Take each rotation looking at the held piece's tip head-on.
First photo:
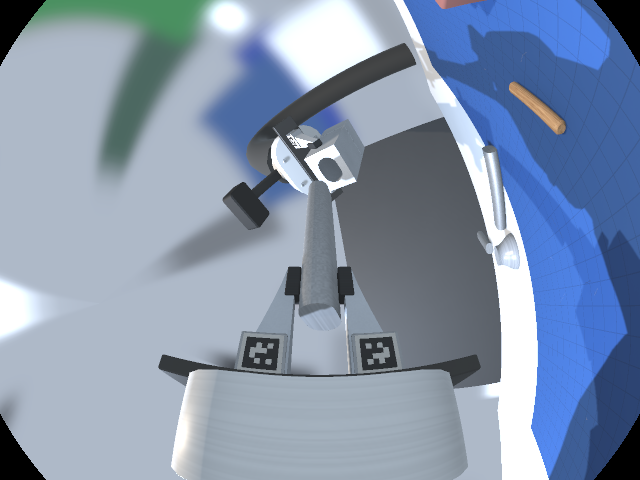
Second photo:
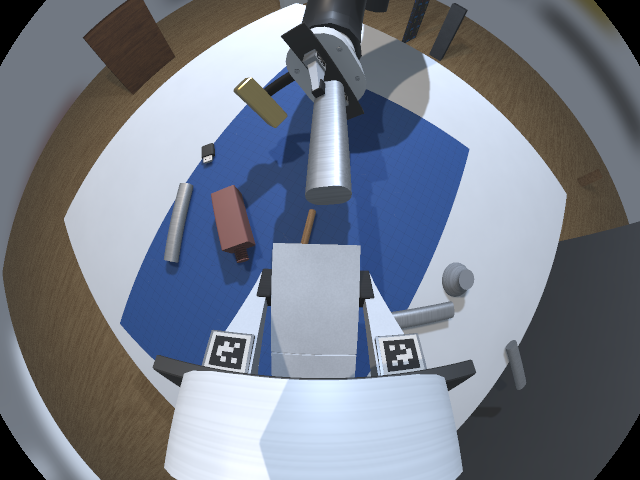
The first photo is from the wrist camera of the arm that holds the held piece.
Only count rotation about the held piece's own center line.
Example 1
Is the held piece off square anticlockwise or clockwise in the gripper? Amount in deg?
Clockwise, 19.1°

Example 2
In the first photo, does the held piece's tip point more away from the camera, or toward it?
Away
